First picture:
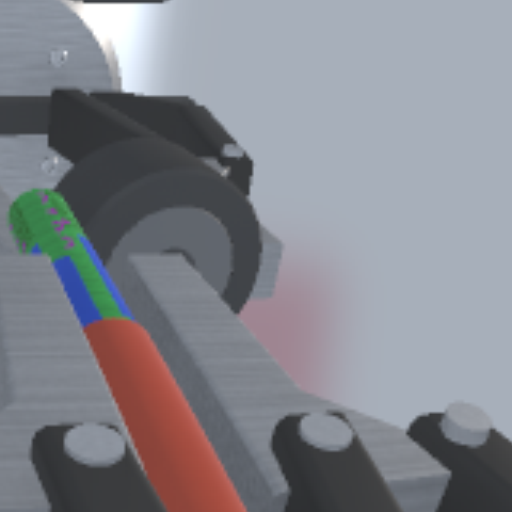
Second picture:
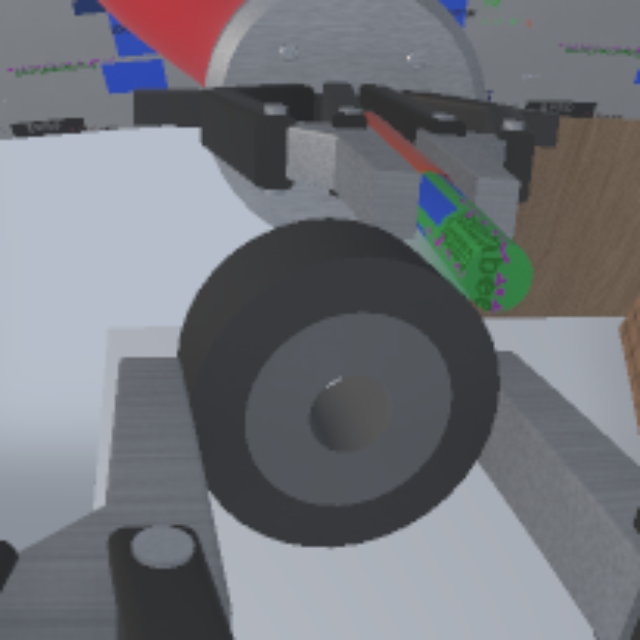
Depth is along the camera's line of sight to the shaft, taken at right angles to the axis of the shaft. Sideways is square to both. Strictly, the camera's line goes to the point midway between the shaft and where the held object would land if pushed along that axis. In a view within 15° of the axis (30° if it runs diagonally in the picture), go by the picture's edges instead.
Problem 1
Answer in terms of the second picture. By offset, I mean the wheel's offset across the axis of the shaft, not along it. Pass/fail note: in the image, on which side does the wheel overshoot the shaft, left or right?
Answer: Left

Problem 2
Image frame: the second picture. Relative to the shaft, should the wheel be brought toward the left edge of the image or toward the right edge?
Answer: It should be brought toward the right edge.

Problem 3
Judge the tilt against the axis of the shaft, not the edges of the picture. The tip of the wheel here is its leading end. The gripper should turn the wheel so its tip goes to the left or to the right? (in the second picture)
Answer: So the tip goes to the right.

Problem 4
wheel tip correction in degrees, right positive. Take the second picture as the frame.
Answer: 7

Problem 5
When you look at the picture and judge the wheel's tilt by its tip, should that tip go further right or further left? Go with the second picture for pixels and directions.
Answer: The tip should go further right.
